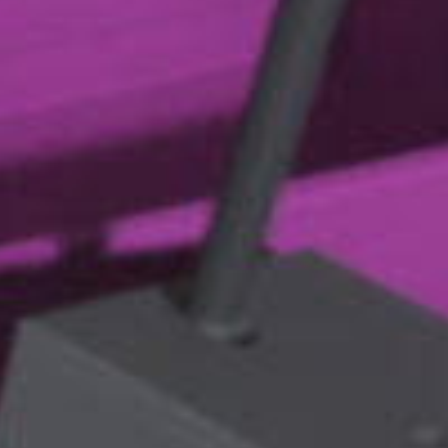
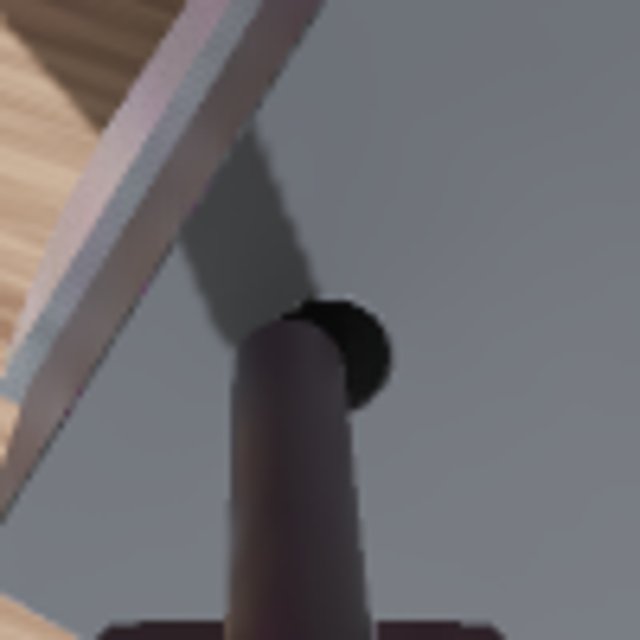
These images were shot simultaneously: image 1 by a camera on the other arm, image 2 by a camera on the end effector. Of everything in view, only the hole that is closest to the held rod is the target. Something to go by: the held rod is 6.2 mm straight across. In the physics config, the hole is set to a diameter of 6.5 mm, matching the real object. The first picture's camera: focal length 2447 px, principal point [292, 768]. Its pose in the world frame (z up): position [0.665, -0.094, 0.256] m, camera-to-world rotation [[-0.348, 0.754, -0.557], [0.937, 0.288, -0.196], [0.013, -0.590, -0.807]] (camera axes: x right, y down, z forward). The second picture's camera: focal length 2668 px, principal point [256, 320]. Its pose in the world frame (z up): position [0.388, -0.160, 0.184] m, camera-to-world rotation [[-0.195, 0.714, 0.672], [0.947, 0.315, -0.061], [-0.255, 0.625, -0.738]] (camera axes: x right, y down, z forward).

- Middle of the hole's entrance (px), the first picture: [228, 328]
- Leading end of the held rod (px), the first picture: [210, 313]
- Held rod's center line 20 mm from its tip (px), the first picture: [267, 134]
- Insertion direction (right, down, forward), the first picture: [-0.28, 0.82, 0.50]
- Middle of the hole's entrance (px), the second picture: [331, 355]
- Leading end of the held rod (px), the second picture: [288, 373]
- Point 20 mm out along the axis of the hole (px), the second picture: [333, 478]
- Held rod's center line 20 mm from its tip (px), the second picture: [293, 504]
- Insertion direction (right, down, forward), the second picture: [0.02, -0.28, 0.96]
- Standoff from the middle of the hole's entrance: 1.3 mm
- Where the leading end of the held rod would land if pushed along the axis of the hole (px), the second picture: [288, 365]
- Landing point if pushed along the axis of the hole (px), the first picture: [206, 324]
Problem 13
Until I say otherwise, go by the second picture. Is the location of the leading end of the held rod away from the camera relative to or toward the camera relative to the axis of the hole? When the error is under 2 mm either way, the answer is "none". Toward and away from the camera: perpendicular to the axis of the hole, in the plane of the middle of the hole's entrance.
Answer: none
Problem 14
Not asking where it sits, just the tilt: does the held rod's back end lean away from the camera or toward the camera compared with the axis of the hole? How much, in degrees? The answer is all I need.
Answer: 1 deg away
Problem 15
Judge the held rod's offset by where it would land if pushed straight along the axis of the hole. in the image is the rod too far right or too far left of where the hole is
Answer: too far left
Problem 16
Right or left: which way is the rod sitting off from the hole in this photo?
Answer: left
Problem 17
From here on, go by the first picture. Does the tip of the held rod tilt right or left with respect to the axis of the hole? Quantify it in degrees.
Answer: 1 deg left
